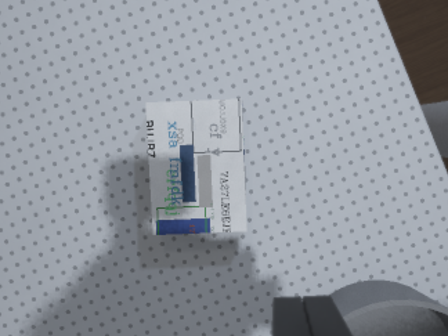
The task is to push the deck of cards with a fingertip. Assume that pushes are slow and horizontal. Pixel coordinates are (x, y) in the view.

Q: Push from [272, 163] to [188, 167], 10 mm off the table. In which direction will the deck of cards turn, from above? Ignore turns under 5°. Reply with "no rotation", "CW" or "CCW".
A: no rotation
